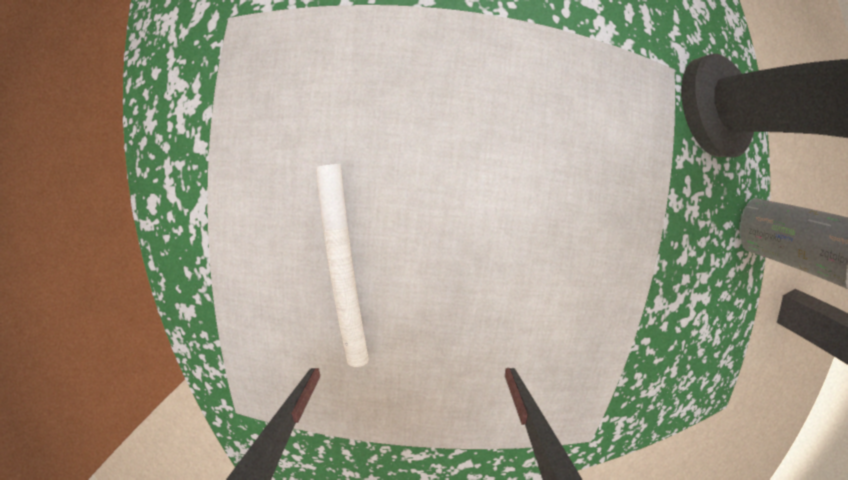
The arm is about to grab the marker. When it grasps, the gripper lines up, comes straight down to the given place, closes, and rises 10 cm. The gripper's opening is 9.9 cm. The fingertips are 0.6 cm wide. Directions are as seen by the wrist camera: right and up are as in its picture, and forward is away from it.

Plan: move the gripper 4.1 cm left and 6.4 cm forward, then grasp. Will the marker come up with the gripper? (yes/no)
yes
